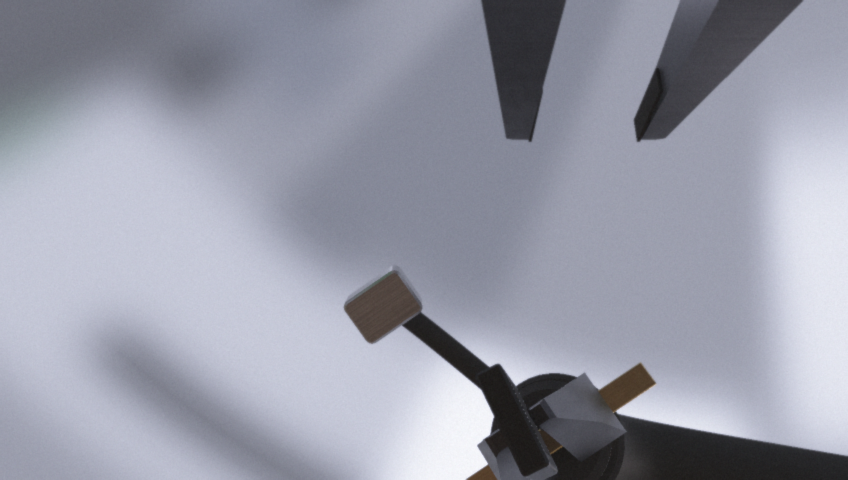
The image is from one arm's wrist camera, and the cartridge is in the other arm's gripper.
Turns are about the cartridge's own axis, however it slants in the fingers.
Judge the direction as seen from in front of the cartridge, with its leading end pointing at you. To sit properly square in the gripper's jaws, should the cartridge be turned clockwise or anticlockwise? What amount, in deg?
7 deg anticlockwise
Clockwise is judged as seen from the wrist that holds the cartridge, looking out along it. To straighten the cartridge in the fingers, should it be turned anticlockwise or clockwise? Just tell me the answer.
clockwise
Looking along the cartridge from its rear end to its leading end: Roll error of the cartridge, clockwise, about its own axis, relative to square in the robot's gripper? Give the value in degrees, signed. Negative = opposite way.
-7
